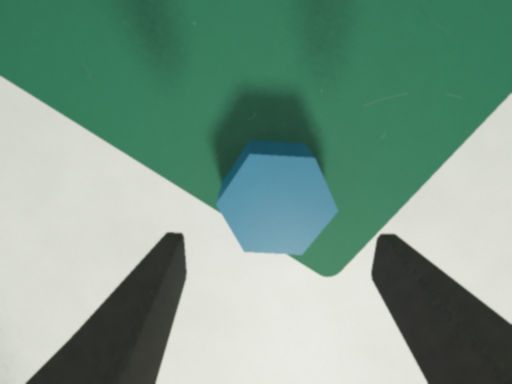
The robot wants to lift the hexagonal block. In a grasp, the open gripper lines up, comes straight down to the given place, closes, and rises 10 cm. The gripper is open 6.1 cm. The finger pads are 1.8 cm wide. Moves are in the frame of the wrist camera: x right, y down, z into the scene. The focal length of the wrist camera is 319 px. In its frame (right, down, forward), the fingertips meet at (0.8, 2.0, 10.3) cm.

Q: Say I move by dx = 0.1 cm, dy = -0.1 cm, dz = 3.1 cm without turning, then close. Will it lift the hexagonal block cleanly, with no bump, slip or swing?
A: No
